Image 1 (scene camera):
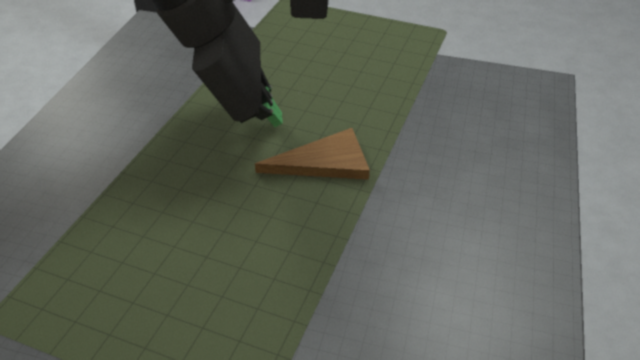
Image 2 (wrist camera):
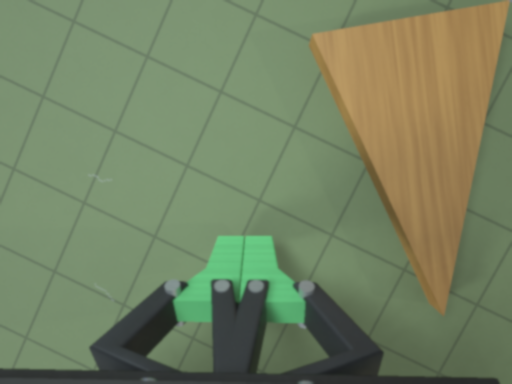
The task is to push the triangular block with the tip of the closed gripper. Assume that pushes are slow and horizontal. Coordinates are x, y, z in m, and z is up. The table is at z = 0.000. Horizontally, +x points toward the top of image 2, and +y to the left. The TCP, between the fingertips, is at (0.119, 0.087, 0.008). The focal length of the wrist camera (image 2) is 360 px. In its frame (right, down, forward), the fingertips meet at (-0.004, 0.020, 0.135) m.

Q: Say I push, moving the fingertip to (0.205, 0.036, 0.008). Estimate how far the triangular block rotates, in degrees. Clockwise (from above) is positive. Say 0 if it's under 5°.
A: 38
